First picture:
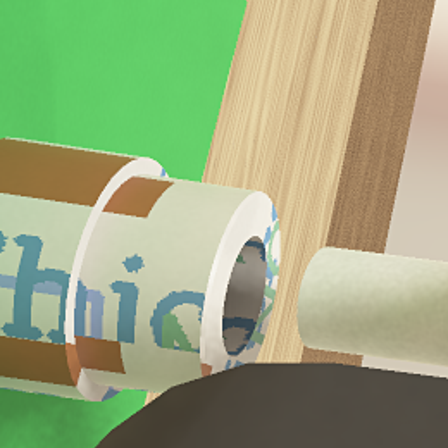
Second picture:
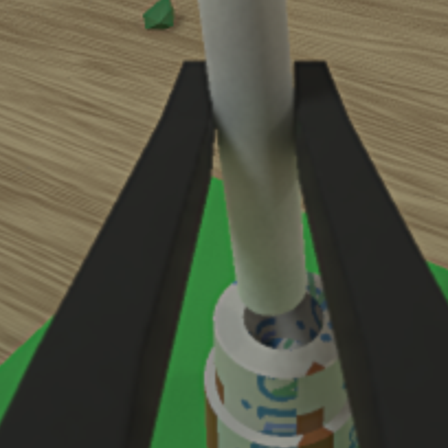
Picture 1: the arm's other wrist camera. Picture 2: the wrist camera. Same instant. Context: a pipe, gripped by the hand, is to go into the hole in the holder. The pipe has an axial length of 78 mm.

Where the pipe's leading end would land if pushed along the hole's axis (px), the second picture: (271, 325)
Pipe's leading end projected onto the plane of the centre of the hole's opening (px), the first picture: (240, 285)
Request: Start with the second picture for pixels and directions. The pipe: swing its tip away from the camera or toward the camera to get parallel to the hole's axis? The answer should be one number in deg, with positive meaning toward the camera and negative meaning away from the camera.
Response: 8.5
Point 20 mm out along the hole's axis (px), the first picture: (408, 319)
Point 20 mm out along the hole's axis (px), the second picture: (284, 229)
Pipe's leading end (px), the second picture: (272, 284)
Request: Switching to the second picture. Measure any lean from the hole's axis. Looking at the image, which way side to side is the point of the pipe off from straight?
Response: Right
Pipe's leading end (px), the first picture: (320, 297)
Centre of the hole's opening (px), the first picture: (245, 296)
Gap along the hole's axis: 9.6 mm
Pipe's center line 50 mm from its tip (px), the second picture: (248, 61)
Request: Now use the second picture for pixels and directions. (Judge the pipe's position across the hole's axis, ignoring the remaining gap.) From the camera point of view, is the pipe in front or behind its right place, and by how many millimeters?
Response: In front, 2.2 mm
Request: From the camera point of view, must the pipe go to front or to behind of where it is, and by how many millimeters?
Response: To behind, 2.2 mm
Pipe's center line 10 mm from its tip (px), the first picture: (399, 307)
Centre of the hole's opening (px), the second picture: (283, 316)
